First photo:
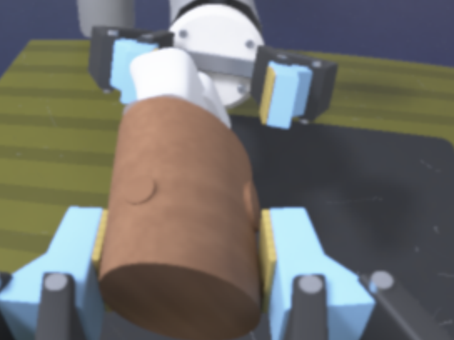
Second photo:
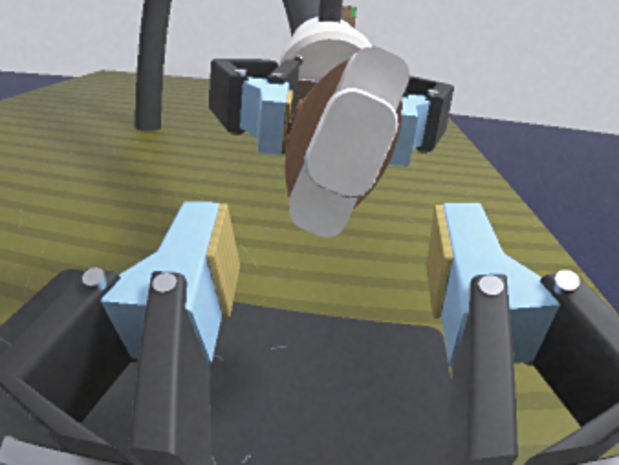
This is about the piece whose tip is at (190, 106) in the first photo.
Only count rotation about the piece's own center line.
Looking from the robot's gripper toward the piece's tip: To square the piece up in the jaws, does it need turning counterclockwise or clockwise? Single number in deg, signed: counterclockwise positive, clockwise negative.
-18
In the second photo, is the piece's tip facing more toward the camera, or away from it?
Toward
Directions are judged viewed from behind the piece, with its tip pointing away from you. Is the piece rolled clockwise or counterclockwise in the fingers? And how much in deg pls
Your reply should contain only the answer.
18 degrees counterclockwise
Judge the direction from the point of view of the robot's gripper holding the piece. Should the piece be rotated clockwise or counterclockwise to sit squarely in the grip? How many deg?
18 degrees clockwise
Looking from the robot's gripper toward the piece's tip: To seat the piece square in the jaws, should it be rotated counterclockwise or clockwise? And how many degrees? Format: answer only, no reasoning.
18 degrees clockwise
